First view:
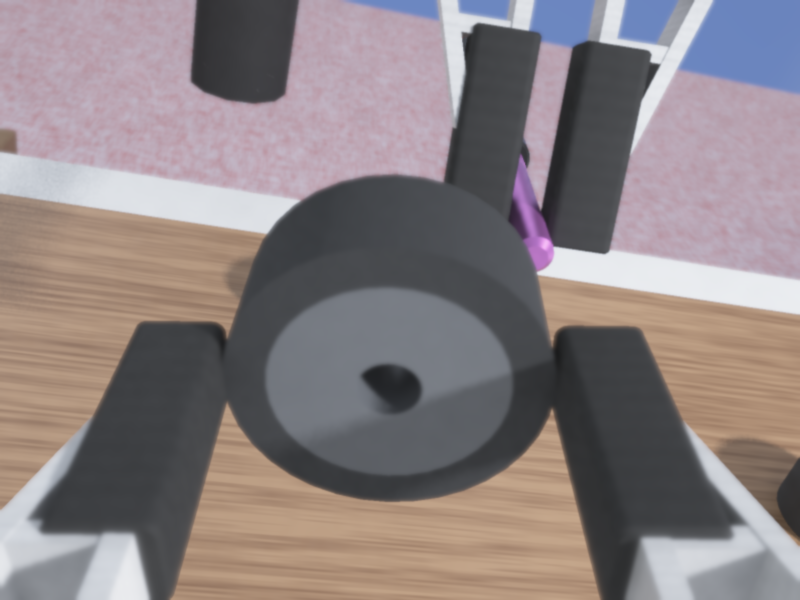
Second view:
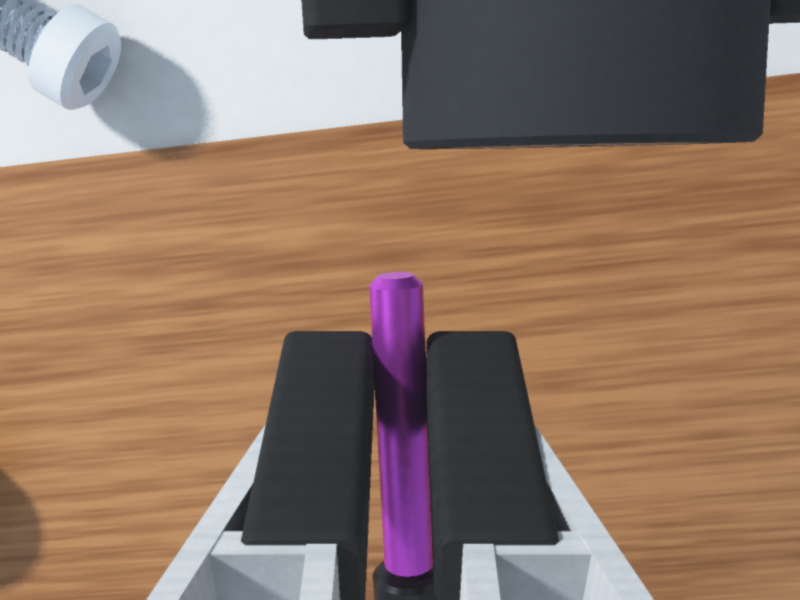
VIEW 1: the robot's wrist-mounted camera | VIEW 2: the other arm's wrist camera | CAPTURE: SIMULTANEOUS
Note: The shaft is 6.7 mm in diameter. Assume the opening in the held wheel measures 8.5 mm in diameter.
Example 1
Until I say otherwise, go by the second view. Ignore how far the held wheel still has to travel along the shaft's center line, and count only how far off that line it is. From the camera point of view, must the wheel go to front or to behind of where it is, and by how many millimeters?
To front, 4.6 mm
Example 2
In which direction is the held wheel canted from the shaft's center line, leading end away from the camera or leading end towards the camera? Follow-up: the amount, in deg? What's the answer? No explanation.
towards, 3 degrees
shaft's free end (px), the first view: [534, 258]
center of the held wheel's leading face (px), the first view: [394, 302]
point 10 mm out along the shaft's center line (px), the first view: [544, 291]
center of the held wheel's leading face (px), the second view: [574, 145]
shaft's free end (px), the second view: [395, 275]
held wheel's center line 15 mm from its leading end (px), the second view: [576, 16]
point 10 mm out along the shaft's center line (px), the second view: [391, 193]
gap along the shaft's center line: 14.6 mm
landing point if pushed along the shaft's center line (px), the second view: [574, 263]
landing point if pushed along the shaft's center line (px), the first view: [394, 253]
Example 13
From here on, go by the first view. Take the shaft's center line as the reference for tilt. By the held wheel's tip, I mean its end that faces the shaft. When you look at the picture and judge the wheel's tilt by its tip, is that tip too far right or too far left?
The tip is too far right.
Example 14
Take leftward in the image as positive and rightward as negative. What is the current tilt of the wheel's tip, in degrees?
-2°
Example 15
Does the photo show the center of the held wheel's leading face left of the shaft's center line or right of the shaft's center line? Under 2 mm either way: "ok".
left
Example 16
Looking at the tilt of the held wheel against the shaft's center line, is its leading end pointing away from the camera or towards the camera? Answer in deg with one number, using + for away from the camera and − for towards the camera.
-2
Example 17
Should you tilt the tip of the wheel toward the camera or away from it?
away
